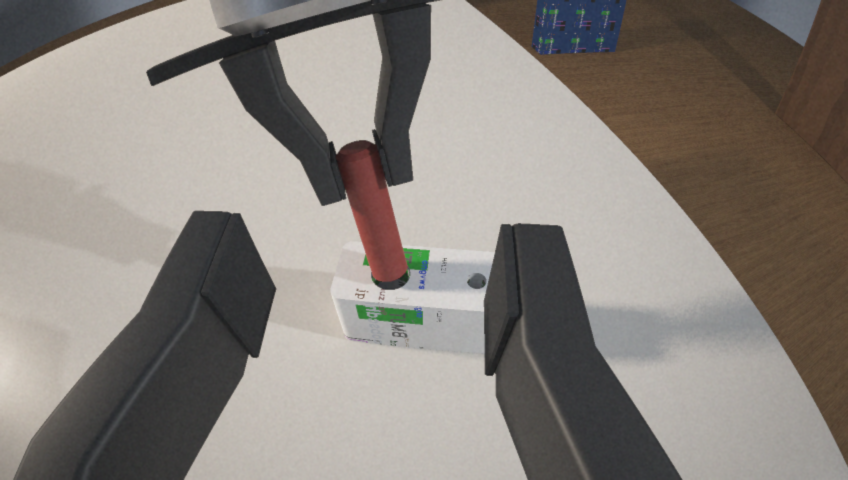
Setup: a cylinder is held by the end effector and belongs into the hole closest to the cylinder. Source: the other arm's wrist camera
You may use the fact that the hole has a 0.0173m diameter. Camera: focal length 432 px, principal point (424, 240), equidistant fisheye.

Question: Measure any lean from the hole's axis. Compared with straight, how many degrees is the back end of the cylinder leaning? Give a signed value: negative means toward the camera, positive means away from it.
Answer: +13.2°

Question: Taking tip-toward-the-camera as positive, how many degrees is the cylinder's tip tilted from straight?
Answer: 13.2 degrees

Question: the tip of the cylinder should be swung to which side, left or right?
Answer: left
